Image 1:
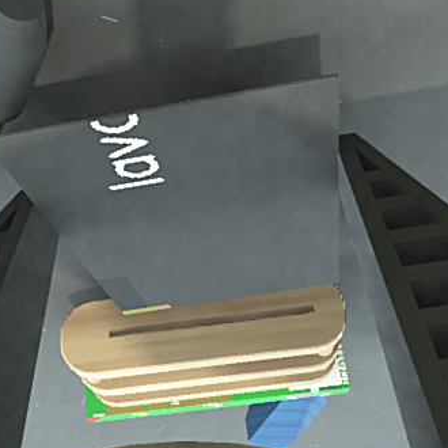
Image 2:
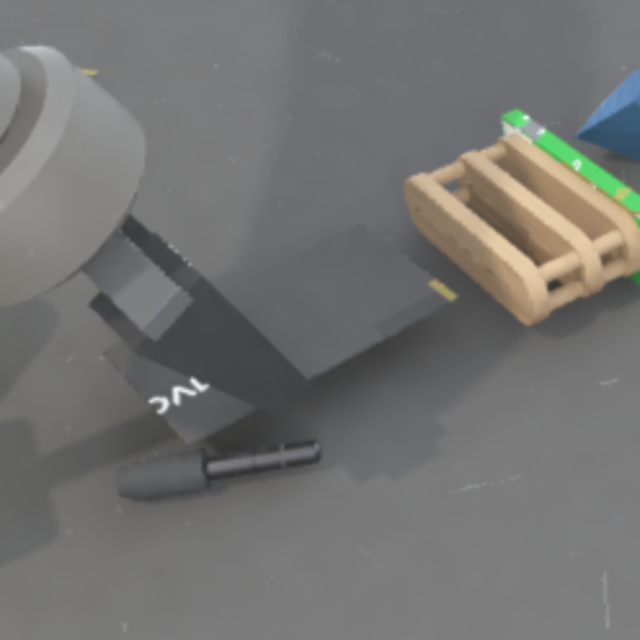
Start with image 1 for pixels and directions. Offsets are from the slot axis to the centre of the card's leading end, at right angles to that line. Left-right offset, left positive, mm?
-5.8 mm

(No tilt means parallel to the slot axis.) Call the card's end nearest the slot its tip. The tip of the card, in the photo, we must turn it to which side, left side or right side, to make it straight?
left

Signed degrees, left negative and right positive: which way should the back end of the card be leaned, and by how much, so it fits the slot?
+4°

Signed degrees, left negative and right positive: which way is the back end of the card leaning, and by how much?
-4°
